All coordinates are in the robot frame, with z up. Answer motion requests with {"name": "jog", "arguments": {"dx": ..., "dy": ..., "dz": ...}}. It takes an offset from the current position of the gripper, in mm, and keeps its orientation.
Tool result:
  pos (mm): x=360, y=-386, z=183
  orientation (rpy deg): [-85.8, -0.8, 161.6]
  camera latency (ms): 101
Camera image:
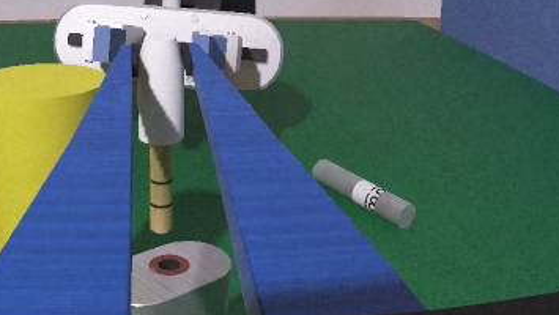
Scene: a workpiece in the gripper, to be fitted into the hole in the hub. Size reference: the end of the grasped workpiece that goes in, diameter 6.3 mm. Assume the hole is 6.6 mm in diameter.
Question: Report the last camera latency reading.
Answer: 101 ms

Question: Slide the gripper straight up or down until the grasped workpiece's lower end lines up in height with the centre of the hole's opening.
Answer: {"name": "jog", "arguments": {"dx": 0, "dy": 0, "dz": -10}}
